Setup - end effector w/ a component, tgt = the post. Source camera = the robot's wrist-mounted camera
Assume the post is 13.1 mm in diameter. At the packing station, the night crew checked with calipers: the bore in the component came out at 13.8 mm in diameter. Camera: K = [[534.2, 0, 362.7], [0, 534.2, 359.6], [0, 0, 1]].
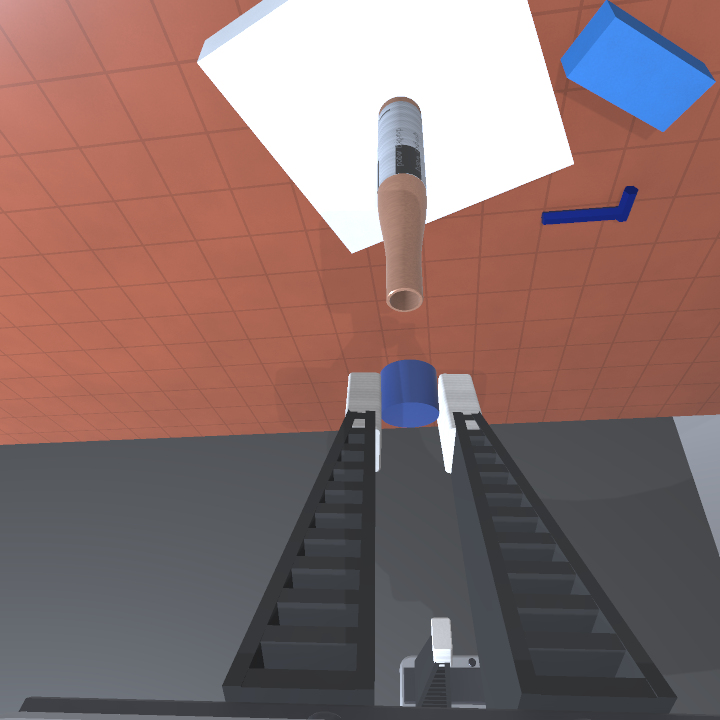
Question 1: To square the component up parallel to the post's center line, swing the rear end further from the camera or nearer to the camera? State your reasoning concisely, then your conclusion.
If it were straight, the component would be seen about 58° from end-on
It's seen about 60° from end-on
Its rear end leans 60 - 58 = 2° further from the camera, so its leading end points nearer to the camera
Answer: nearer
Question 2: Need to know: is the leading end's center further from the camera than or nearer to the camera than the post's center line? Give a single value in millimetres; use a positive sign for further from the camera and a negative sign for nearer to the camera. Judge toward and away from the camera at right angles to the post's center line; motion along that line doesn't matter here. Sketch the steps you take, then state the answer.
Leading end at [408, 373], post at [404, 300]
Gap along the axis ≈ 32.0 mm
Pushed straight on, it lands at [406, 295]
Its miss has a component of 4.9 px nearer to the camera
Scale that way ≈ 1.86 px/mm
Offset = 4.9 / 1.86 = 2.6 mm
Answer: -2.6
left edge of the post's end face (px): [386, 301]
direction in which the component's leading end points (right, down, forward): [0.01, -0.86, 0.52]
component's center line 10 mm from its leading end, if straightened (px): [409, 401]
